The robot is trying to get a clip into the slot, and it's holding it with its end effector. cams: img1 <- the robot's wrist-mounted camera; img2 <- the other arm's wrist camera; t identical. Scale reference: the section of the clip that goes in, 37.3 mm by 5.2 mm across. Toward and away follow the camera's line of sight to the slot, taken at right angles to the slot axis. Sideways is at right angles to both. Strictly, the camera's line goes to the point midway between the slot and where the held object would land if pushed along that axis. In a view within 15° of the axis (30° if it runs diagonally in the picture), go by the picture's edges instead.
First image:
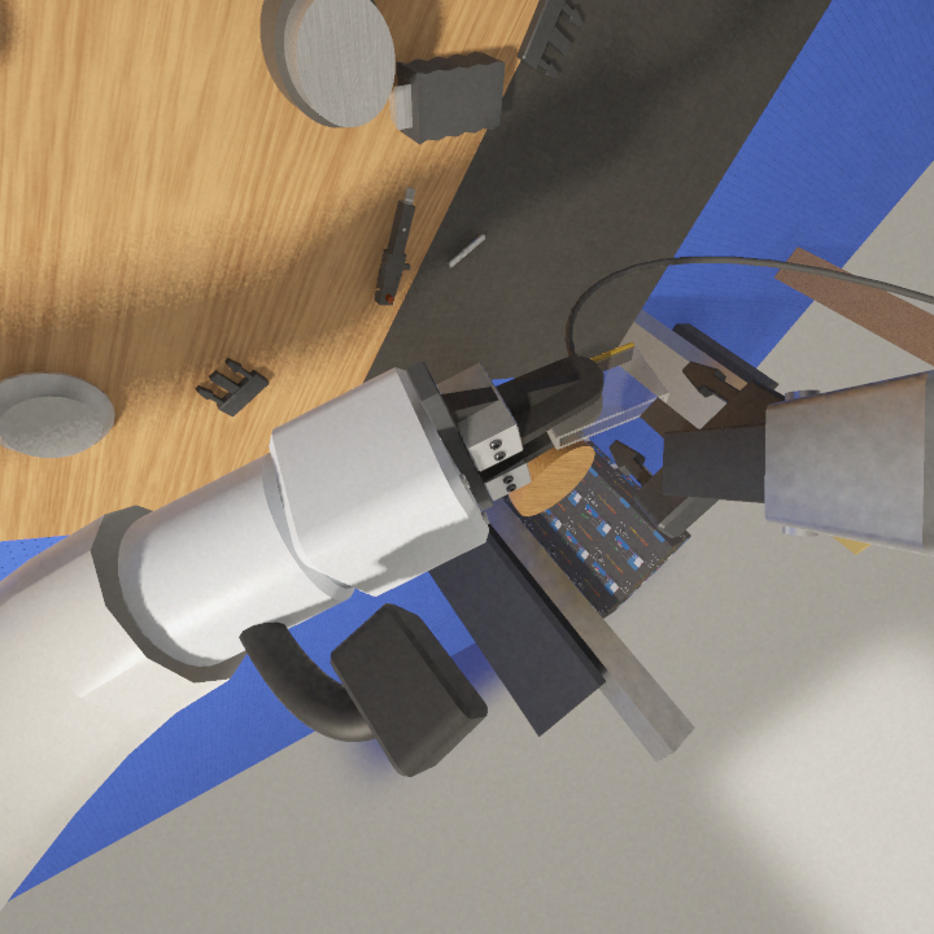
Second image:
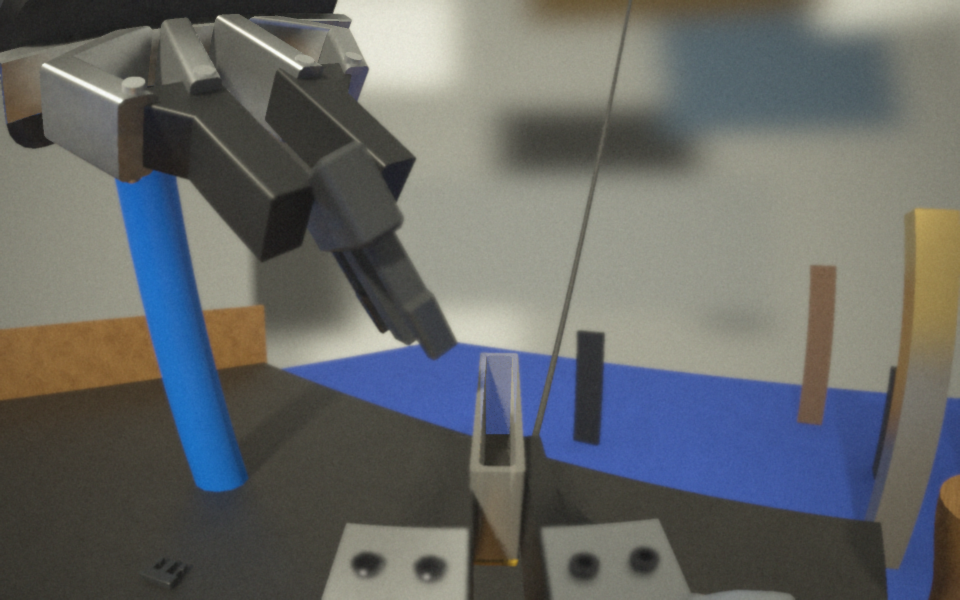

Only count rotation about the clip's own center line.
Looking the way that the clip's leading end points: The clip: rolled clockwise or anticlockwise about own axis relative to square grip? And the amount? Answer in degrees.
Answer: Clockwise, 24.8°
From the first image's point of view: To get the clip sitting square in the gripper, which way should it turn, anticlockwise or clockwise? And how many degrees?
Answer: Anticlockwise, 24.8°
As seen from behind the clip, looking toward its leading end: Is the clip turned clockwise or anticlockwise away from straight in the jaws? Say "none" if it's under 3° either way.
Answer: Clockwise
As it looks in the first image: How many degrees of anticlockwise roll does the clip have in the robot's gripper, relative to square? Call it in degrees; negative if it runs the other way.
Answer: -24.8
